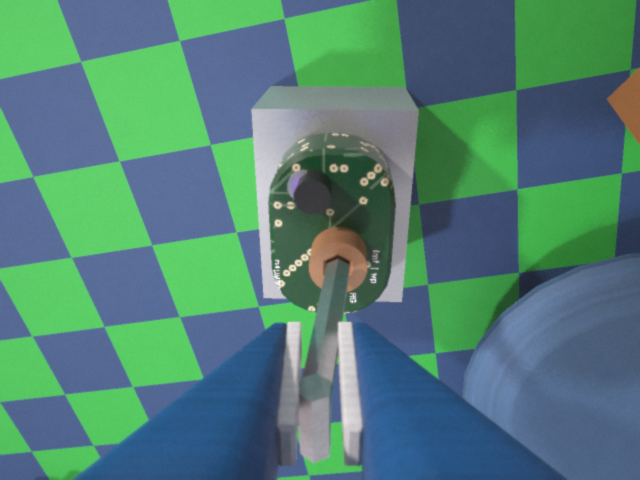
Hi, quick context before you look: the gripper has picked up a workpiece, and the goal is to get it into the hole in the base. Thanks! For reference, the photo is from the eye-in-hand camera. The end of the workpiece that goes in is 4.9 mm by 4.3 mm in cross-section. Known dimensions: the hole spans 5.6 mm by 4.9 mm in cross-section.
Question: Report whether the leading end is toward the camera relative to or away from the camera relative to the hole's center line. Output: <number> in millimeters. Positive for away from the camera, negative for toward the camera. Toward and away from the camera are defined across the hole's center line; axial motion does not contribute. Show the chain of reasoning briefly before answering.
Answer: Leading end at (338, 268), hole at (337, 268)
Gap along the axis ≈ 2.8 mm
Pushed straight in, it lands at (338, 261)
Its miss has a component of 7.3 px toward the camera
Scale that way ≈ 4.43 px/mm
Offset = 7.3 / 4.43 = 1.6 mm
Final answer: -1.6
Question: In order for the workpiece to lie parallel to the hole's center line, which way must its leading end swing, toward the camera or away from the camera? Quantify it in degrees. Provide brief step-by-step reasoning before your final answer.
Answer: If it were straight, the workpiece would be seen about 30° from end-on
It's seen about 36° from end-on
Its back end leans 36 - 30 = 6° away from the camera, so its leading end points toward the camera
Final answer: away, 6°
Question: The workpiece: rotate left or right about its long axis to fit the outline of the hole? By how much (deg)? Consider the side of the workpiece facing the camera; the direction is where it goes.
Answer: 0°
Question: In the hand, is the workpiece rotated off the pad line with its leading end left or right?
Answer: right
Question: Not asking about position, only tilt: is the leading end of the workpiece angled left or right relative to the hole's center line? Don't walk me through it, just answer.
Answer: right
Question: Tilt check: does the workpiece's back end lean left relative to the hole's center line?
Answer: yes
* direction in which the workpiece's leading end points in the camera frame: [0.14, -0.53, 0.84]
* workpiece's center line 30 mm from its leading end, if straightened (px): (333, 380)
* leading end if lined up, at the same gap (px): (337, 276)
